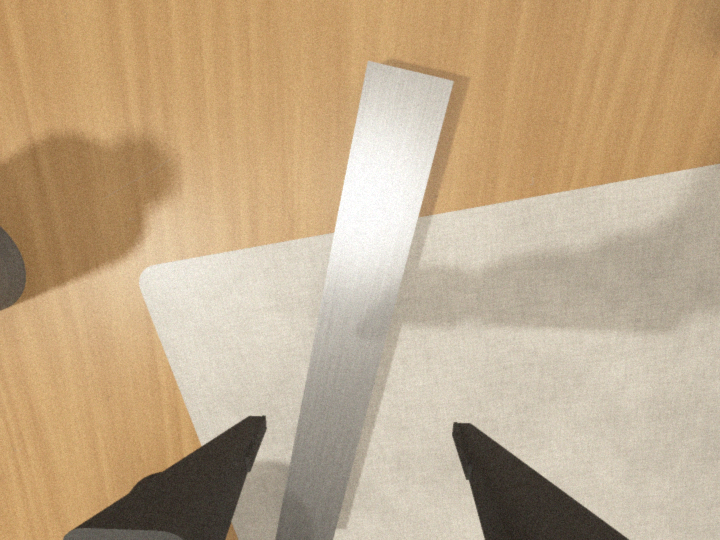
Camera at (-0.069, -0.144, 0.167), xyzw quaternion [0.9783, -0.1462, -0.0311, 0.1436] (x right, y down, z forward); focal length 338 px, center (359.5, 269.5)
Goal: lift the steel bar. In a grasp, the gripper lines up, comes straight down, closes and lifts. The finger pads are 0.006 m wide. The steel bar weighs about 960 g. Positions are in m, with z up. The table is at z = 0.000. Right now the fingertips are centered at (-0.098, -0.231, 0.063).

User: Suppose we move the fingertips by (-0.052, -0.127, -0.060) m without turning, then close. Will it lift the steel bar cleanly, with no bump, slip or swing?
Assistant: No

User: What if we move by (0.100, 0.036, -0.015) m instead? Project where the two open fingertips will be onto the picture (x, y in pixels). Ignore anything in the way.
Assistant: (501, 245) and (697, 251)

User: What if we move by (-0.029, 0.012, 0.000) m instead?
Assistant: (183, 414) and (369, 421)

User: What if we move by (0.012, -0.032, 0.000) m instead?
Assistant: (325, 479) and (500, 485)

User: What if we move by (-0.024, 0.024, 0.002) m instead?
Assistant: (178, 387) and (372, 393)

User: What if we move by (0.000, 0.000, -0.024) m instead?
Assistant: (282, 382) and (438, 387)

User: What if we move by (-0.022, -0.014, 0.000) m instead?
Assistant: (228, 463) and (405, 469)

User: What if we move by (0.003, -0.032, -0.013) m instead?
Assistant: (308, 458) and (467, 464)

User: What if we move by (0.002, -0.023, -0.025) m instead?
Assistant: (304, 421) and (454, 426)
